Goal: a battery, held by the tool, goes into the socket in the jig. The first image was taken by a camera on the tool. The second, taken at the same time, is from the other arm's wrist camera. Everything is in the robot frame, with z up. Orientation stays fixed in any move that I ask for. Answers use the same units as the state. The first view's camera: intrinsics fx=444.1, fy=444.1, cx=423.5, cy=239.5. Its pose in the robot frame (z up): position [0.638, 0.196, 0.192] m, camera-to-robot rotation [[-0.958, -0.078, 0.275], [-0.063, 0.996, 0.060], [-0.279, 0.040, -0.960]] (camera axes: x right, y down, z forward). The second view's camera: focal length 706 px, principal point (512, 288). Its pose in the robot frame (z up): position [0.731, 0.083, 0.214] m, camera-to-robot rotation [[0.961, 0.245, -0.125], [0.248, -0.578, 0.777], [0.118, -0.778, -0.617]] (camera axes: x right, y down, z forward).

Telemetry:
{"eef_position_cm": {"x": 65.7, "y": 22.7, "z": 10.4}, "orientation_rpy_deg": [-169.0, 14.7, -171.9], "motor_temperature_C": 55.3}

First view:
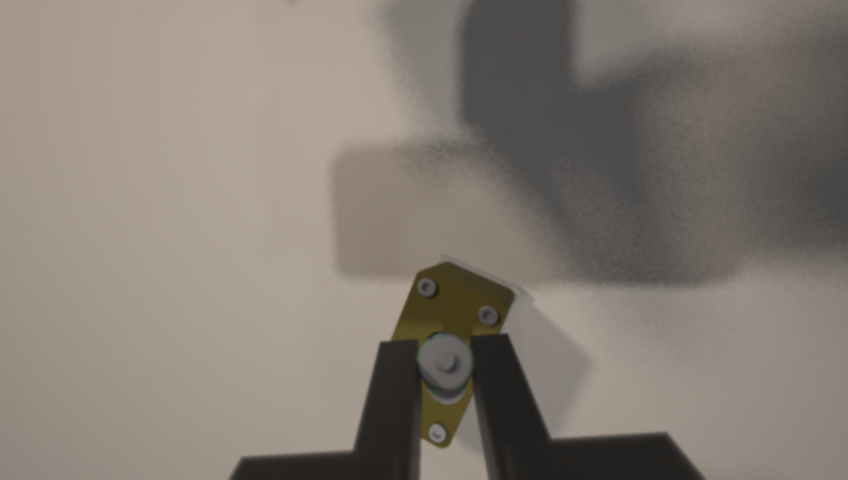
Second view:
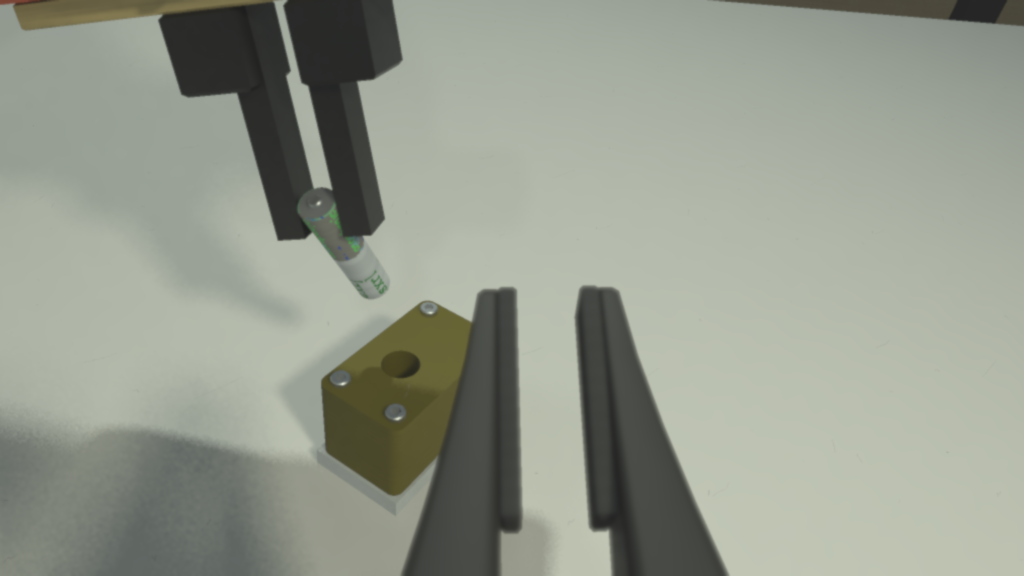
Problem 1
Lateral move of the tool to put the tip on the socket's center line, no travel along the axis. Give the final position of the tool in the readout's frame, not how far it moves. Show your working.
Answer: Now at {"x": 65.7, "y": 22.7, "z": 10.4}
Move by {"x": 0.9, "y": 0.1, "z": 0.0}
x: 65.7 + 0.9 = 66.6
y: 22.7 + 0.1 = 22.8
z: 10.4 + 0.0 = 10.4
Answer: {"x": 66.6, "y": 22.8, "z": 10.4}
